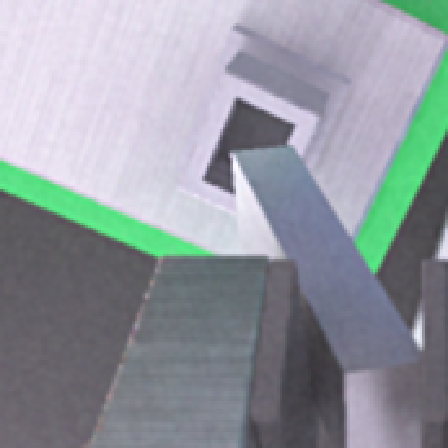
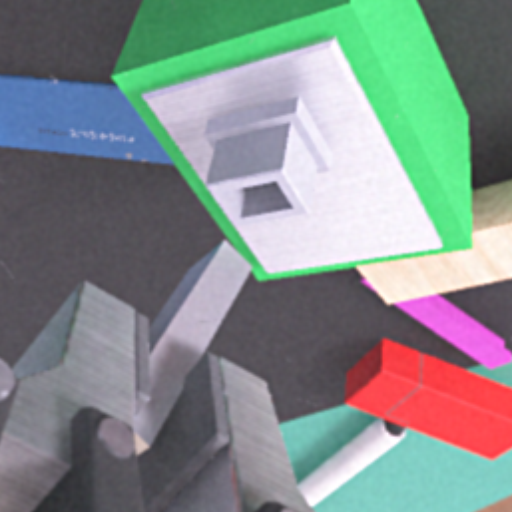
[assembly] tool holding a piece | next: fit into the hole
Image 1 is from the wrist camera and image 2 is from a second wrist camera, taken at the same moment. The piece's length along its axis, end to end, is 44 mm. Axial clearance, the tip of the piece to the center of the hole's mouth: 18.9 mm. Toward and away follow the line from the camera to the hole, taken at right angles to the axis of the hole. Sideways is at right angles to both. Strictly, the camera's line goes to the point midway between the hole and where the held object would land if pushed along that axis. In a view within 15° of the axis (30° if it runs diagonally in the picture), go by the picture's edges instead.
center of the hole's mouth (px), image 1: [248, 153]
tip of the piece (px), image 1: [265, 192]
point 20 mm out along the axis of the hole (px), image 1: [223, 200]
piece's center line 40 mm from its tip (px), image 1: [372, 392]
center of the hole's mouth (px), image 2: [257, 200]
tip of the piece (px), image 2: [220, 268]
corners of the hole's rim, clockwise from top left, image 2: [221, 192], [276, 180], [293, 208], [239, 218]
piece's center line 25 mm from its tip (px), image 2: [165, 355]
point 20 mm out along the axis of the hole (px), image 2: [240, 284]
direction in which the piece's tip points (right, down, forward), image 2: [0.40, -0.37, 0.83]
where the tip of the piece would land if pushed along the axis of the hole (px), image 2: [237, 189]
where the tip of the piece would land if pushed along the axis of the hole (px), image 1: [284, 149]
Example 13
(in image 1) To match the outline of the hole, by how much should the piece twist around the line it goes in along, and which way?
Clockwise, 26°.
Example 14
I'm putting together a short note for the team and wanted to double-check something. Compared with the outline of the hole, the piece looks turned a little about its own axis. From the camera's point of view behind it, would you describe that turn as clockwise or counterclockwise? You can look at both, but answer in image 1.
Counterclockwise
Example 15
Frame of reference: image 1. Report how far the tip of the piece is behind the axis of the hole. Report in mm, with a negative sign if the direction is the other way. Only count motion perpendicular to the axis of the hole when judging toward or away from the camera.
-3
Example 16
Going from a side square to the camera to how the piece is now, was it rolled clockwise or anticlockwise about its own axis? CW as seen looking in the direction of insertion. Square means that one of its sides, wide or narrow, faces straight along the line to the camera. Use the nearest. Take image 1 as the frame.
clockwise
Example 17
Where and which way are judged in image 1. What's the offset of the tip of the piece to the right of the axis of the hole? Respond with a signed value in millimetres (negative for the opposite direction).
4
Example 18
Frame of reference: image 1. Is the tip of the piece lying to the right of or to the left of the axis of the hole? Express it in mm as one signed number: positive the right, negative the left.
4
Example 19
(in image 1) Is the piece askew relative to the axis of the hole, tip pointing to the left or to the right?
left
